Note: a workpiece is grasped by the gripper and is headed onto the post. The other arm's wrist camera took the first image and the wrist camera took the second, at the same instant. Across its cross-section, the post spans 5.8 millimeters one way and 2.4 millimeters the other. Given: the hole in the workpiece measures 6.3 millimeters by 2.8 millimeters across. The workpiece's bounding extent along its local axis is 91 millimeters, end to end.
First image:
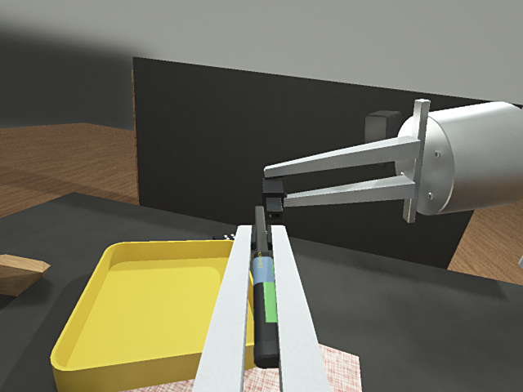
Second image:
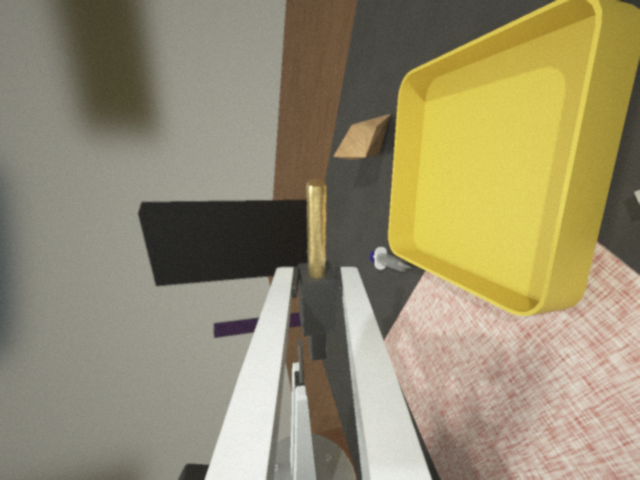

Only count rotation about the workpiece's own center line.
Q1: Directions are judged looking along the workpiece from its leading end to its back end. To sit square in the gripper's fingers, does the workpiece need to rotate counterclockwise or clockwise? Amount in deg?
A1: counterclockwise, 9.5°

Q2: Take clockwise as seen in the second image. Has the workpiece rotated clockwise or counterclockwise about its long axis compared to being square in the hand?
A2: counterclockwise

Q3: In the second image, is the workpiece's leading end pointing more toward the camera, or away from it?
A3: away
